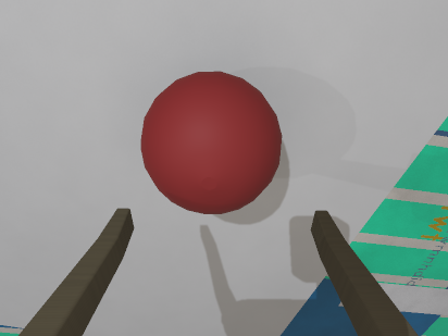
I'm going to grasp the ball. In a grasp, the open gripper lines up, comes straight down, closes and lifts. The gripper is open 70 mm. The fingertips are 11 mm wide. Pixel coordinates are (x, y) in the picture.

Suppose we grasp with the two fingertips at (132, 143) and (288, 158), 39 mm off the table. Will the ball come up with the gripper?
Yes
